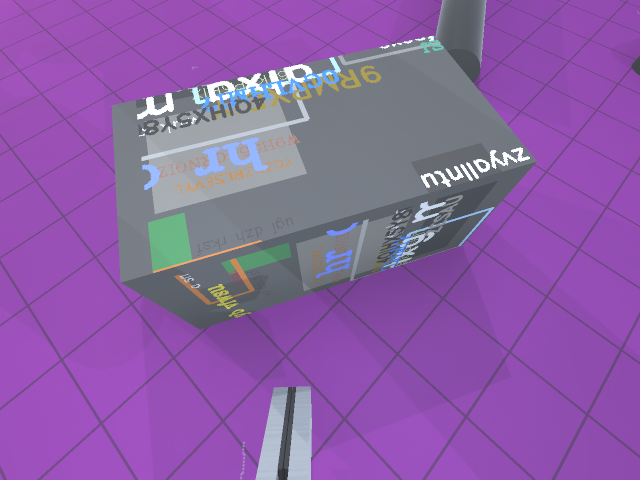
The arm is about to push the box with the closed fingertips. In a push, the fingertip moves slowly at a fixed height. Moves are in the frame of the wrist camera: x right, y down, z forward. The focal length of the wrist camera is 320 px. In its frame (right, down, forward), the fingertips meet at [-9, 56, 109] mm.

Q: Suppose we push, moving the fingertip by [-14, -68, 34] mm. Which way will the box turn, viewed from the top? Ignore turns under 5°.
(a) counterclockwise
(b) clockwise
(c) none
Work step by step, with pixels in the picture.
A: The push goes from [293, 404] to [267, 213].
In the picture, it goes mostly up.
The center of mass is at [313, 185]. Projected to the push's height, it's at [314, 206].
The push's line passes left of the center of mass.
Pushing up, left of the center of mass, turns it clockwise.
Answer: b
